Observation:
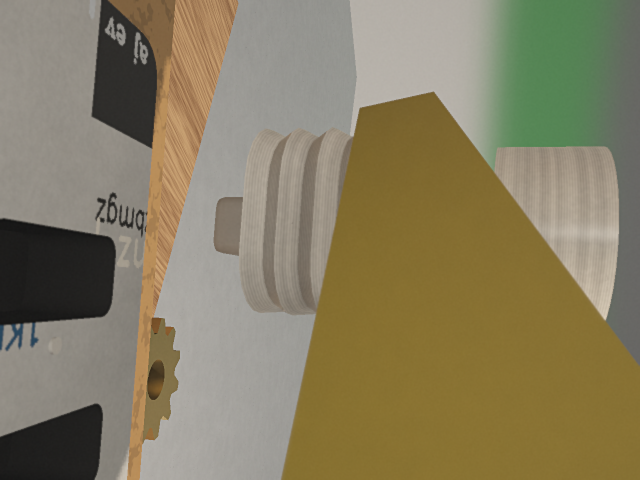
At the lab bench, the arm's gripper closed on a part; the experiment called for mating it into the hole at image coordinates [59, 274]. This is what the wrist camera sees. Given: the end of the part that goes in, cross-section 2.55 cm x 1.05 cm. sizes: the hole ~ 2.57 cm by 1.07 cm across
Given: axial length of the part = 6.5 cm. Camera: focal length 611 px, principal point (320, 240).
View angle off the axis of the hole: 57.8°
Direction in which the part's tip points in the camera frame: [-0.95, -0.04, 0.30]
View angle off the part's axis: 65.2°
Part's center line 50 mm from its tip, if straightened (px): (498, 241)
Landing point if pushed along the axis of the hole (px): (216, 229)
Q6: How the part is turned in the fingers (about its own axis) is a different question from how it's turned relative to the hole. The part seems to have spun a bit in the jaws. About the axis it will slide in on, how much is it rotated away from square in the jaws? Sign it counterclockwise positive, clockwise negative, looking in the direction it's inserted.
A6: 28.5°
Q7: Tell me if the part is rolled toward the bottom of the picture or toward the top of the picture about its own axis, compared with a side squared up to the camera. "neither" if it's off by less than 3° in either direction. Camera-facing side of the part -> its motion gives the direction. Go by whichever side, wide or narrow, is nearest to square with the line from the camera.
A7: Up
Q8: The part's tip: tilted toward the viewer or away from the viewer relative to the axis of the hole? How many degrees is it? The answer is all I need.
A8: Away, 8.2°
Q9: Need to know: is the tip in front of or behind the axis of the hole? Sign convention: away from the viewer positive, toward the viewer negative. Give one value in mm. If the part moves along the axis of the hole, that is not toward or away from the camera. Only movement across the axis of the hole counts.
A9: 53.9
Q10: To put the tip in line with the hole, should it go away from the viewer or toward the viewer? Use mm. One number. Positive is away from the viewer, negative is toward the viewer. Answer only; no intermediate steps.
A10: -53.9
